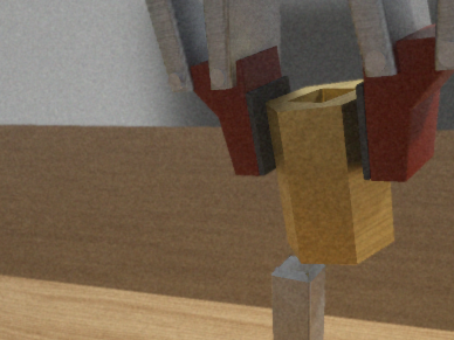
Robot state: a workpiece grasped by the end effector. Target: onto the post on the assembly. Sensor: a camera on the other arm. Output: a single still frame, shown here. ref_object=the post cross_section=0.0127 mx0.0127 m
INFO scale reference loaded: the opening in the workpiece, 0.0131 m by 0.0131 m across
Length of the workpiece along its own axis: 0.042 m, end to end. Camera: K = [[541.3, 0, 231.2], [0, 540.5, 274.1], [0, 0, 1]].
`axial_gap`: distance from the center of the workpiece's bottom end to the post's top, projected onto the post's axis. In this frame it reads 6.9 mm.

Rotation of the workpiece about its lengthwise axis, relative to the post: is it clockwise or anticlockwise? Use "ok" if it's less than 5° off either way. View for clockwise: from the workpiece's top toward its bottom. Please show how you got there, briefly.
Across its bottom, its midline runs from (306, 232) to (376, 253)
Matched to the post, that would run from (296, 240) to (385, 244)
So it's rolled about 23° clockwise
Answer: Clockwise

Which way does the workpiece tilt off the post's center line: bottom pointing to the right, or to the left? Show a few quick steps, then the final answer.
Bottom at (339, 242)
30 mm back along its center line: (327, 140)
If it were straight, that would be at (342, 138)
The difference has a component of 15.5 px to the left
At about 3.87 px/mm, that's 15.5 / 3.87 = 4.0 mm
Its top leans asin(4.0 / 30) = 8° that way, so its bottom points to the right
Answer: Right

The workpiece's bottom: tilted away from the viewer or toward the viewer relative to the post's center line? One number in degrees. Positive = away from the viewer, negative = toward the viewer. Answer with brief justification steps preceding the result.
Bottom at (339, 242)
30 mm back along its center line: (327, 140)
If it were straight, that would be at (342, 138)
The difference has a component of 1.1 px toward the viewer
At about 0.88 px/mm, that's 1.1 / 0.88 = 1.2 mm
Its top leans asin(1.2 / 30) = 2° that way, so its bottom points away from the viewer
Answer: 2

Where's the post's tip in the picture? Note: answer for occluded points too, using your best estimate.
(298, 263)

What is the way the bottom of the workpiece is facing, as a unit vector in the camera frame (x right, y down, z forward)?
[0.20, 0.87, 0.46]

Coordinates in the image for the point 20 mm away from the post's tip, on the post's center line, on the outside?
(298, 199)

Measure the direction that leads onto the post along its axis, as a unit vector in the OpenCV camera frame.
[0.06, 0.89, 0.45]

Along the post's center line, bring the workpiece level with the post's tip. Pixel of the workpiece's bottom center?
(338, 263)
